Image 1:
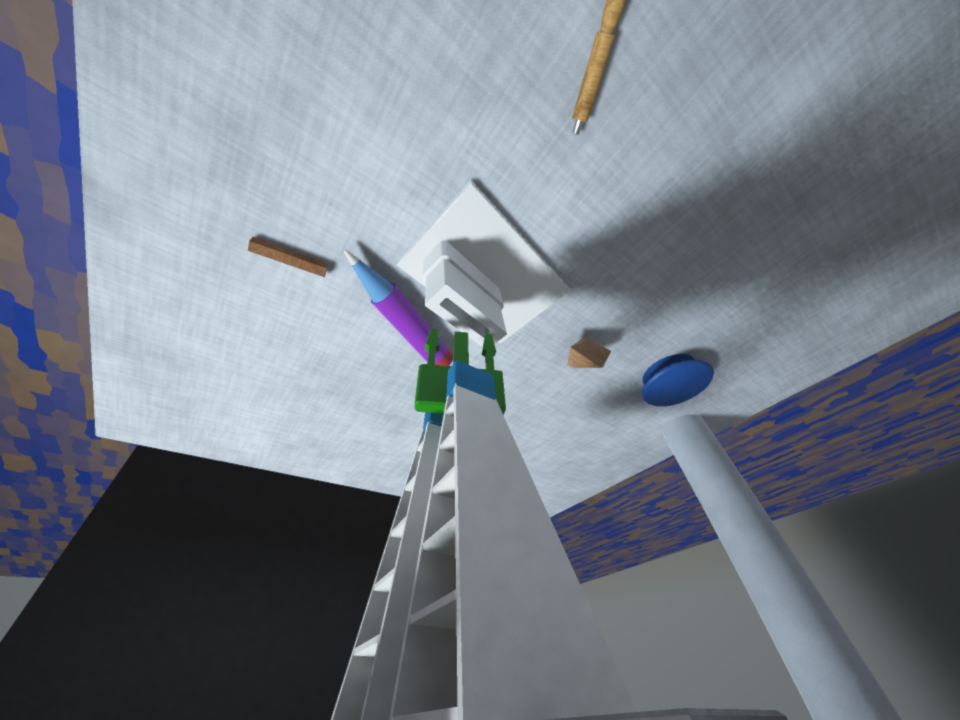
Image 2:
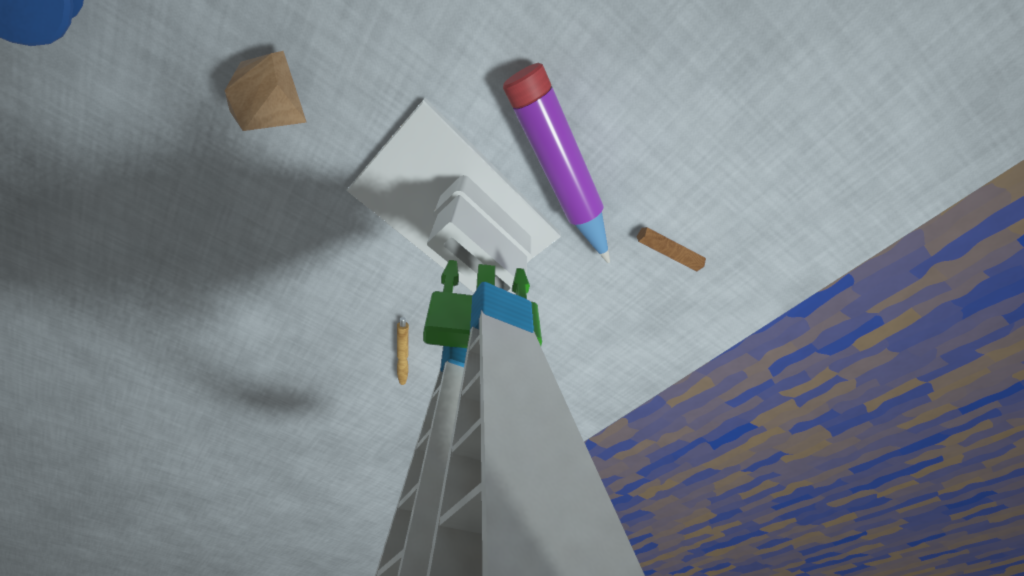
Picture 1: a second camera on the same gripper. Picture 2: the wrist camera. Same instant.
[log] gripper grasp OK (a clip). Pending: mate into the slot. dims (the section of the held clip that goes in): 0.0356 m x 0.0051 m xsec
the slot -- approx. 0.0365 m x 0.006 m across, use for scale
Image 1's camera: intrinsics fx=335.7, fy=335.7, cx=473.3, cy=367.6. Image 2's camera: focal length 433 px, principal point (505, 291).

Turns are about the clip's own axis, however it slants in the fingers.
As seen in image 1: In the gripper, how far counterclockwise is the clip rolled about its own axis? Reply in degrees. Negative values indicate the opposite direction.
21.7

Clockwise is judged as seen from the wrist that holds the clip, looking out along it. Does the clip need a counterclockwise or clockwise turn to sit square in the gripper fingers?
Clockwise

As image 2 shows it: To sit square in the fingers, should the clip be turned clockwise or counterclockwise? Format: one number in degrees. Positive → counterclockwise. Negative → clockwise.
-21.7

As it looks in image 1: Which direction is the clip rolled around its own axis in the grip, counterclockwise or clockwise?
Counterclockwise
